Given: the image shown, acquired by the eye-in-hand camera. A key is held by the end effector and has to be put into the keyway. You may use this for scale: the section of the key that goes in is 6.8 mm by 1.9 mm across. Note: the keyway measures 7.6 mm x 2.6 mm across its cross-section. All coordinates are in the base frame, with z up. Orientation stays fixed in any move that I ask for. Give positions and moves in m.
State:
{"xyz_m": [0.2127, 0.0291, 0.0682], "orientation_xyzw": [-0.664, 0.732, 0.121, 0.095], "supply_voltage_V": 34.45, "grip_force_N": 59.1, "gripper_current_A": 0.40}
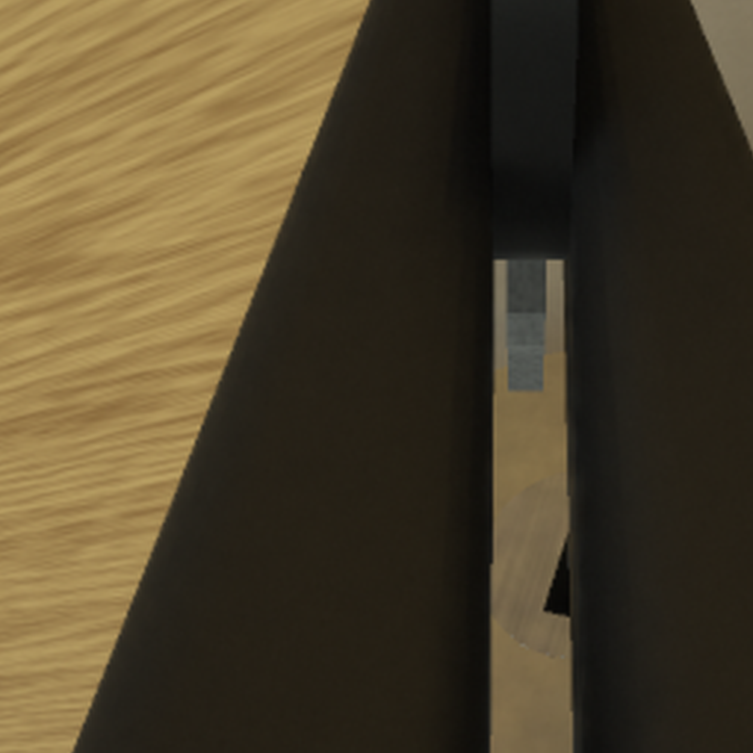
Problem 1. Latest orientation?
[-0.664, 0.732, 0.121, 0.095]
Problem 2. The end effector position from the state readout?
[0.2127, 0.0291, 0.0682]
